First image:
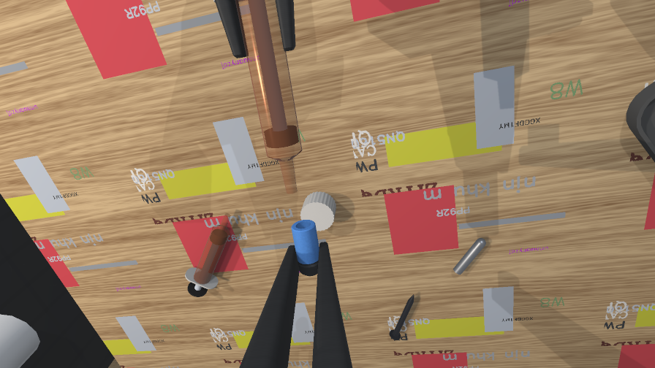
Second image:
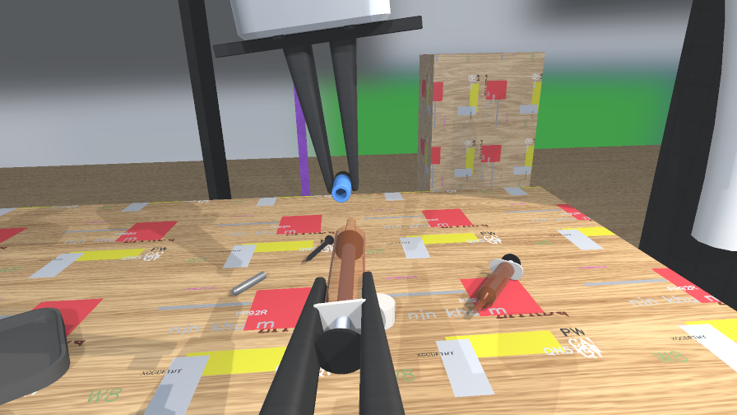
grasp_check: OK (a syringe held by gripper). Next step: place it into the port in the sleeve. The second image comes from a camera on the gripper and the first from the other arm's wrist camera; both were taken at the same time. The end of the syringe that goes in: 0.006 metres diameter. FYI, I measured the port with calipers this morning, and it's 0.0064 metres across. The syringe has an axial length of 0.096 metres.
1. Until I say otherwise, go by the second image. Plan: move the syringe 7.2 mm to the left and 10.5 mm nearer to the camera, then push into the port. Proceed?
Yes. It's already straight, so go ahead.
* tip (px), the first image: [291, 191]
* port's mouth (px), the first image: [303, 224]
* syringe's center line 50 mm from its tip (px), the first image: [270, 77]
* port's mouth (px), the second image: [341, 194]
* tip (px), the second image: [351, 221]
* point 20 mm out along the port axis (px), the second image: [338, 209]
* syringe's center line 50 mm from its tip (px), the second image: [347, 274]
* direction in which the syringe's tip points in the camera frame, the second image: [0.00, -0.42, 0.91]
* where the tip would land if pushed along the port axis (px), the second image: [352, 212]
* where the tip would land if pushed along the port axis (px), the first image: [295, 213]

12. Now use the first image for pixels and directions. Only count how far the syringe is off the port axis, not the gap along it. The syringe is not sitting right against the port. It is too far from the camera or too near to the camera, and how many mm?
Too far from the camera, by 12.6 mm.
